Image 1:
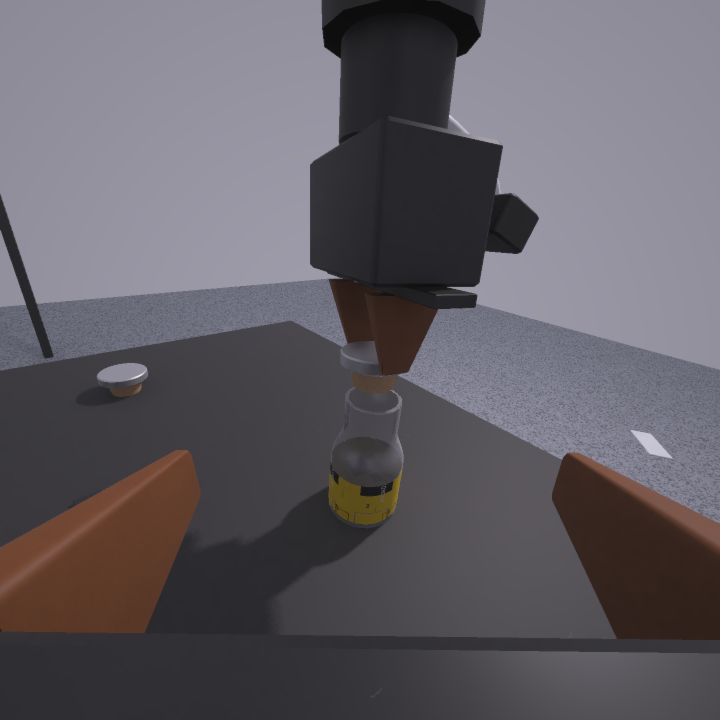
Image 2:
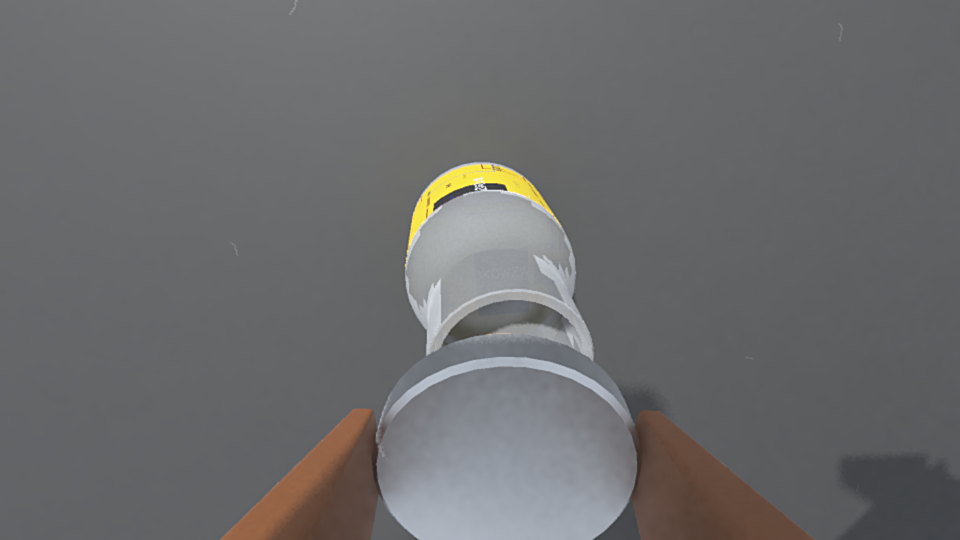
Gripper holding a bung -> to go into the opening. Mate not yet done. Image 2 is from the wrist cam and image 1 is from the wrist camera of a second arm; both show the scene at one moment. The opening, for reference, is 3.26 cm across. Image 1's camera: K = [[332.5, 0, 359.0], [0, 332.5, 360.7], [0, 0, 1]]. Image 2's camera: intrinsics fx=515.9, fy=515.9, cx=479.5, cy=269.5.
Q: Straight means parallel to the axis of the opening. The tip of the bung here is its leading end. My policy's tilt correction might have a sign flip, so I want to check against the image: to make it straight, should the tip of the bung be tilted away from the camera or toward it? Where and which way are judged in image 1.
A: The tip should be tilted away from the camera.

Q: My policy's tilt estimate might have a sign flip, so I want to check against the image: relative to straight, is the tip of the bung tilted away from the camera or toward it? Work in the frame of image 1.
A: The tip is tilted toward the camera.

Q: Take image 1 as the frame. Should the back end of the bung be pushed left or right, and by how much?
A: Right, 2.0°

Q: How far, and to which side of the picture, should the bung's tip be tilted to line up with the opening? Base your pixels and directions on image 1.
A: 2.0° to the left

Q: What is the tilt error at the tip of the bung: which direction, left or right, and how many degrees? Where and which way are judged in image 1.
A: Right, 2.0°

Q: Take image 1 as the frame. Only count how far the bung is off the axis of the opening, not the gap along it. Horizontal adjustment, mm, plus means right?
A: 1.2 mm

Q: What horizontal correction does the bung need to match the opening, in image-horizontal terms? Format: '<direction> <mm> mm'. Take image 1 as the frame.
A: right 1.2 mm

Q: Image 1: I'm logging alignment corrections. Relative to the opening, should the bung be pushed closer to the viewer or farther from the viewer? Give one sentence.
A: It should be pushed closer to the viewer.
